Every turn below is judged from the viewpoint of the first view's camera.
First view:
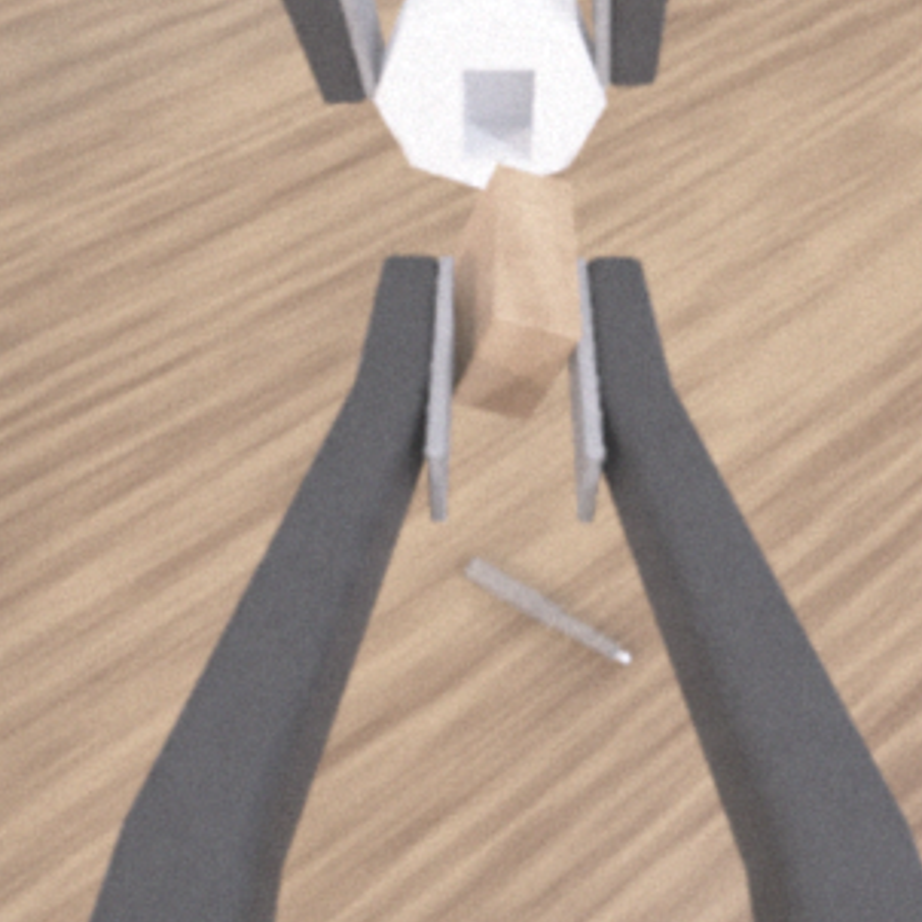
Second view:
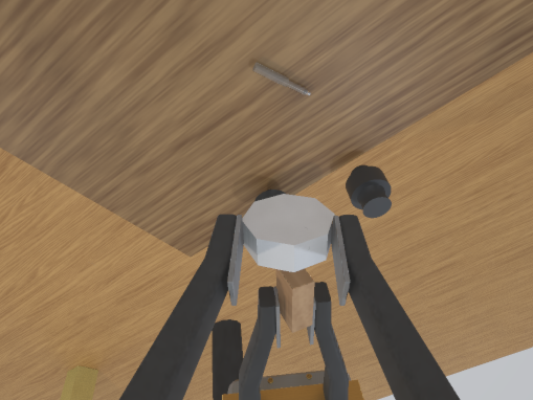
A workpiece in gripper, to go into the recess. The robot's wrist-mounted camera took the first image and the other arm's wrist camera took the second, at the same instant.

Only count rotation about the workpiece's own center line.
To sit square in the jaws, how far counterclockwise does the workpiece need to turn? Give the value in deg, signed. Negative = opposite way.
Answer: 20
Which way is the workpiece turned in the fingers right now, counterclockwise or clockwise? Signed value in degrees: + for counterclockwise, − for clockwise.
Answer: -20
